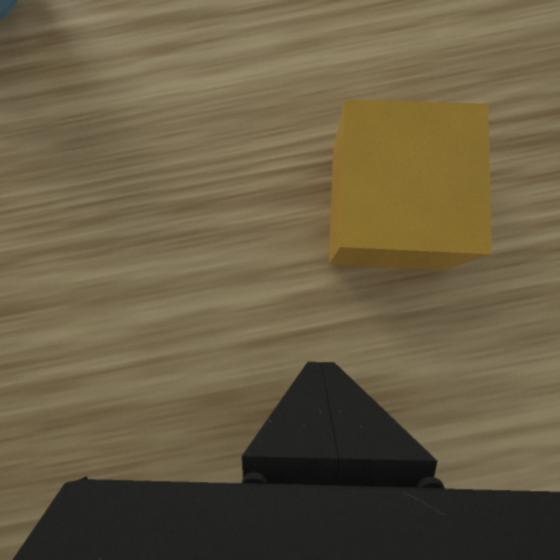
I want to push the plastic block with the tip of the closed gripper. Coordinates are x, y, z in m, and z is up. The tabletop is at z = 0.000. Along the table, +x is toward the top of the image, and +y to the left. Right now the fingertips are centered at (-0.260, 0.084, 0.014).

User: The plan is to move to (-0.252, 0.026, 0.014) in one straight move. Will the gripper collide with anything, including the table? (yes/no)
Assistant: no
